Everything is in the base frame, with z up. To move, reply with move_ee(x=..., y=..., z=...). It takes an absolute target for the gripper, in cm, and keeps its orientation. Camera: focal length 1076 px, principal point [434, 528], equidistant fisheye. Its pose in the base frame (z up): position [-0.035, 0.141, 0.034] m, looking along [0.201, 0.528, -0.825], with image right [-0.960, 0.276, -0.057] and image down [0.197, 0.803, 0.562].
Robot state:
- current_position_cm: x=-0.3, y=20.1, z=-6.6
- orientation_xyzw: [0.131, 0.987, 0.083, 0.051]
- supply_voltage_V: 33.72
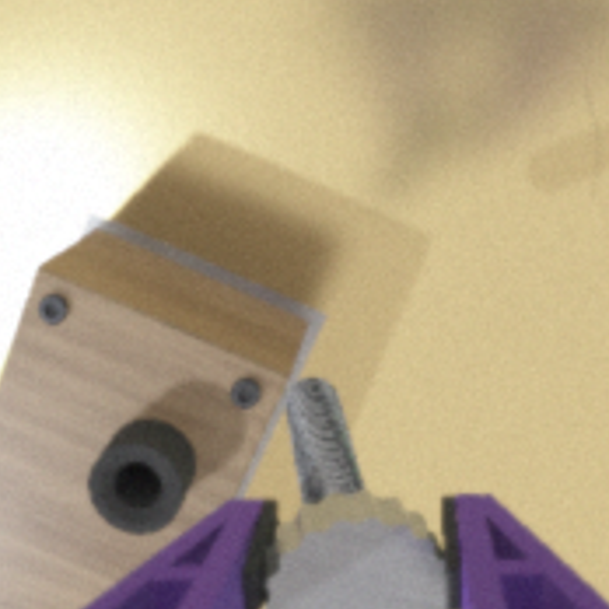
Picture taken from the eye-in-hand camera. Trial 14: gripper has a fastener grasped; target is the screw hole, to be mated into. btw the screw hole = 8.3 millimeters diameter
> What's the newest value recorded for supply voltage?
33.72 V
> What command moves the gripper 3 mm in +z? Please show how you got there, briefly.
Now at x=-0.3, y=20.1, z=-6.6
Move by x=0.0, y=0.0, z=0.3
x: -0.3 + 0.0 = -0.3
y: 20.1 + 0.0 = 20.1
z: -6.6 + 0.3 = -6.3
=> move_ee(x=-0.3, y=20.1, z=-6.3)
